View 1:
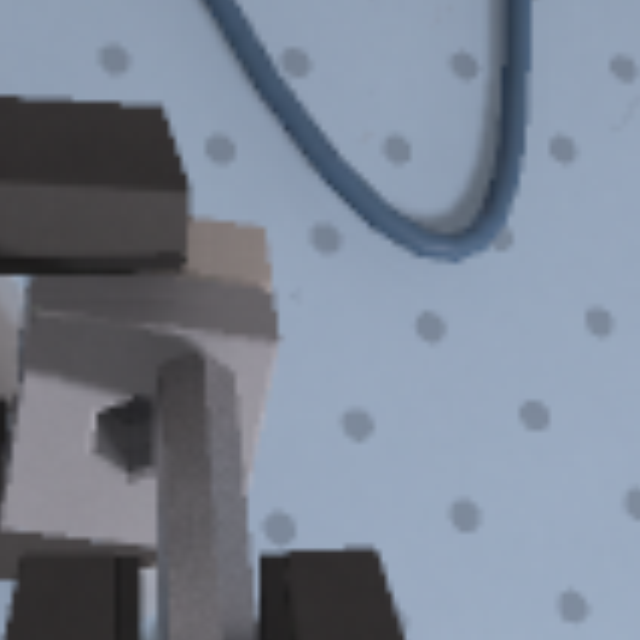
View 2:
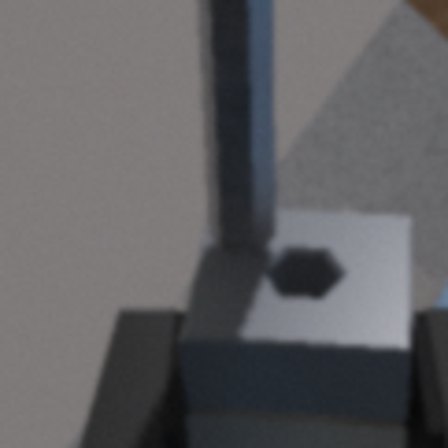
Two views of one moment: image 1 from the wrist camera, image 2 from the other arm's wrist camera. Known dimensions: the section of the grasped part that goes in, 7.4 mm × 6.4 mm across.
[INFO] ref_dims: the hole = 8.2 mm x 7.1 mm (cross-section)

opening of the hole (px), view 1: [135, 439]
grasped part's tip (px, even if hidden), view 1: [194, 383]
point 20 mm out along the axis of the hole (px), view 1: [135, 571]
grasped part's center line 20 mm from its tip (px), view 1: [201, 513]
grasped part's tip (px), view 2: [242, 237]
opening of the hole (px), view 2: [303, 272]
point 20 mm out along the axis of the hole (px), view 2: [304, 114]
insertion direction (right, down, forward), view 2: [0.00, 0.81, 0.58]
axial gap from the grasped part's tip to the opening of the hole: 0.9 mm
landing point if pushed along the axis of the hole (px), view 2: [242, 244]
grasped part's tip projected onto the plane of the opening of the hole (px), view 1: [193, 378]
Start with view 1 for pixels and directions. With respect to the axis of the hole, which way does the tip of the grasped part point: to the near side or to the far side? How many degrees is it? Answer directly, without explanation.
0°
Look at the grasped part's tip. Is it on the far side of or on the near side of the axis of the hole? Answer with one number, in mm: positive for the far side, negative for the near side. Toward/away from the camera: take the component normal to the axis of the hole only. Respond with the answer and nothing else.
-6.1
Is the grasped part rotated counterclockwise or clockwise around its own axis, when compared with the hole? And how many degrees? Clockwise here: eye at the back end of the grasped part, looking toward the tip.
2° clockwise
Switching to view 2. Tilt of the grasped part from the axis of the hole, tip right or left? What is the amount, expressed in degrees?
0°
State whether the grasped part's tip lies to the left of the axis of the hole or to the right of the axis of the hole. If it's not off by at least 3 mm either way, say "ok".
left
